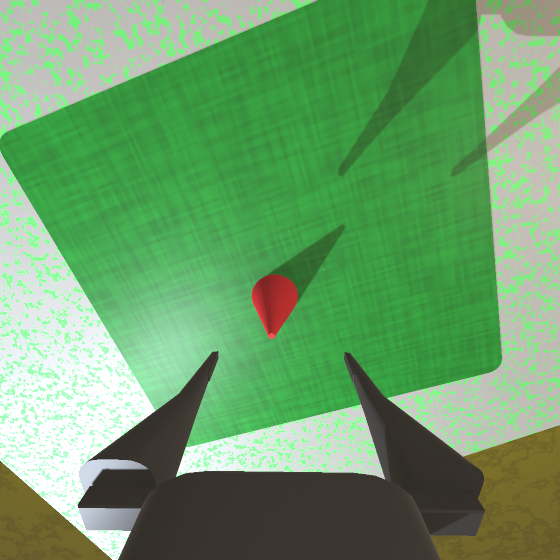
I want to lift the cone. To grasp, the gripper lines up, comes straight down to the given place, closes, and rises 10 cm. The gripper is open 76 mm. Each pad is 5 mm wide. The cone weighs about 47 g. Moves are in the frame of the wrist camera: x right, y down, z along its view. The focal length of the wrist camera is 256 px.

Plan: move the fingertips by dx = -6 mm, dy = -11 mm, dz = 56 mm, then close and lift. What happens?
It's held firmly, and lifts cleanly.

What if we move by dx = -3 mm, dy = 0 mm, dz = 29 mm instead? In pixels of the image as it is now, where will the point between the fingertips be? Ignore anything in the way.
[276, 343]

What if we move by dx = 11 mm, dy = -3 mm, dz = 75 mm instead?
[292, 326]

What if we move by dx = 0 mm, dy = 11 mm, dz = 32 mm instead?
[281, 357]

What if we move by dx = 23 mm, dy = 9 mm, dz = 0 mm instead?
[318, 369]
